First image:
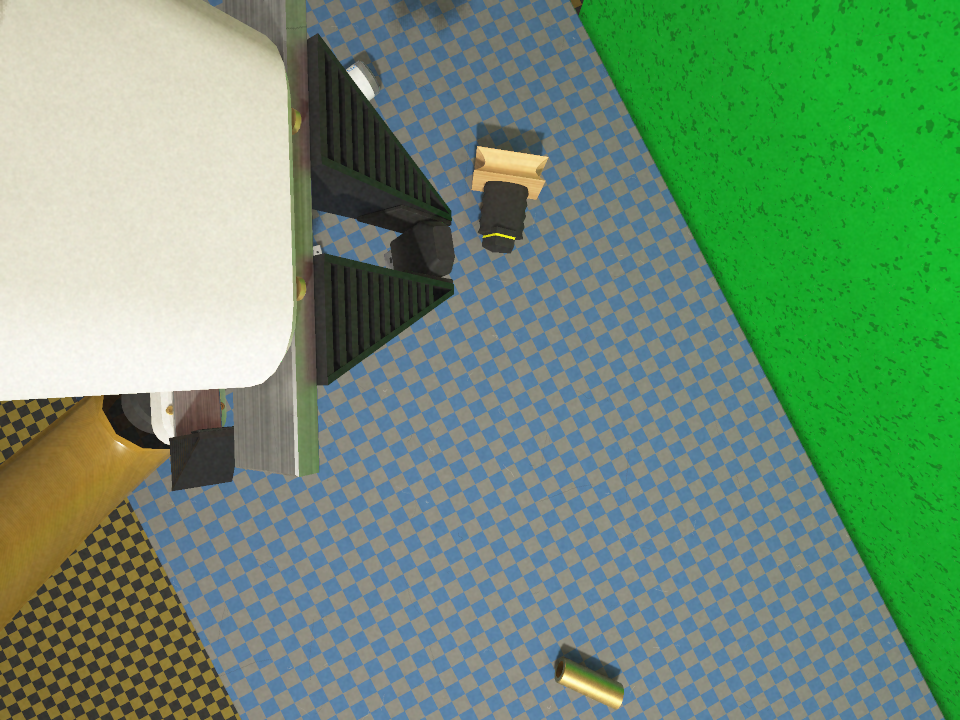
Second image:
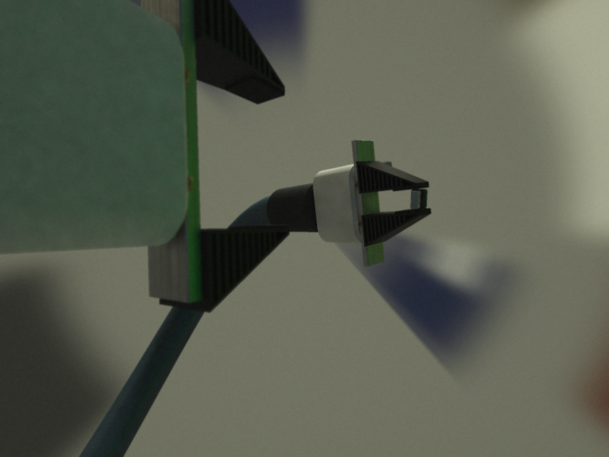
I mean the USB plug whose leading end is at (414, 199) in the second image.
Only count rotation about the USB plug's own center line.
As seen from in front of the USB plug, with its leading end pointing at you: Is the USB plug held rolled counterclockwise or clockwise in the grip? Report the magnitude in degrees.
Clockwise, 7 deg

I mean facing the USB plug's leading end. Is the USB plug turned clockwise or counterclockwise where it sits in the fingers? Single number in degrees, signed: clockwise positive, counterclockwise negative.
7
